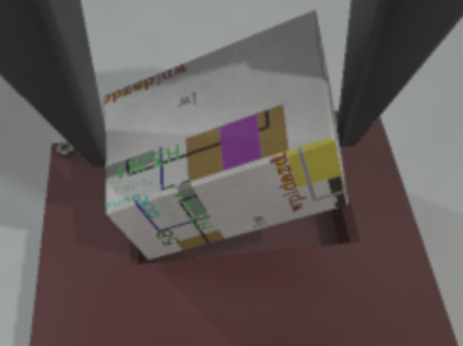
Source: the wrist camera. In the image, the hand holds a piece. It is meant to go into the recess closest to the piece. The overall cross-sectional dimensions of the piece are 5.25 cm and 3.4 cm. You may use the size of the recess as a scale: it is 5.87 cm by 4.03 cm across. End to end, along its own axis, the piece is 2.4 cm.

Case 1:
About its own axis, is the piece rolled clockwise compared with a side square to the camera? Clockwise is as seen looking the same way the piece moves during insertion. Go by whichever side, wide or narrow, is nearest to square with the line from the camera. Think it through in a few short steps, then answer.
Across its leading end, its midline runs from [150, 205] to [336, 147]
Square to the camera, that would run from [155, 228] to [328, 123]
So it's rolled about 17° clockwise
=> yes

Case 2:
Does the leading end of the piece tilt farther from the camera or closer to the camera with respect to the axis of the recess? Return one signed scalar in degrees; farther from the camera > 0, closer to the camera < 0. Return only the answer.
14

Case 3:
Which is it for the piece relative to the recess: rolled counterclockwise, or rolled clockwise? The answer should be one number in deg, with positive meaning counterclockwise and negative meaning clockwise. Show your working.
Across its leading end, its midline runs from [150, 205] to [336, 147]
Matched to the recess, that would run from [150, 209] to [335, 143]
So it's rolled about 3° clockwise
=> -3

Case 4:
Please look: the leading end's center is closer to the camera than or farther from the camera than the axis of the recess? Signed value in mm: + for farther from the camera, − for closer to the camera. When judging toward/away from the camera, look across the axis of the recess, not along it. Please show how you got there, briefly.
Leading end at [237, 178], recess at [236, 197]
Gap along the axis ≈ 12.8 mm
Pushed straight in, it lands at [238, 216]
Its miss has a component of 19.1 px closer to the camera
Scale that way ≈ 2.48 px/mm
Offset = 19.1 / 2.48 = 7.7 mm
=> -7.7
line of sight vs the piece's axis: 40°
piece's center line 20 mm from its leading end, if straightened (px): [236, 105]
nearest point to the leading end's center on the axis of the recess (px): [235, 158]
